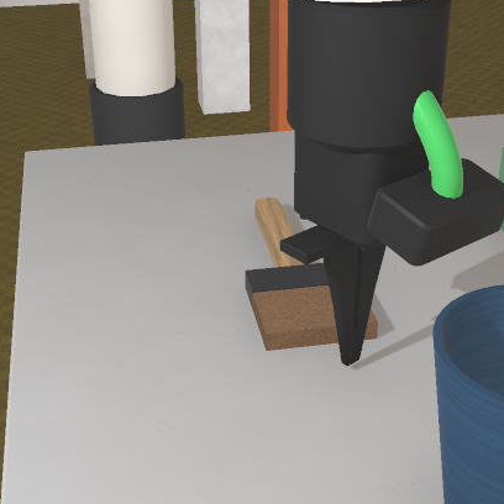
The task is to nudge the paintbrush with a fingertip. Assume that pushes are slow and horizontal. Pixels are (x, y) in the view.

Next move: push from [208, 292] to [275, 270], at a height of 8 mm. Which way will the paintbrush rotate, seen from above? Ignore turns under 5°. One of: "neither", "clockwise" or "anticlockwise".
clockwise
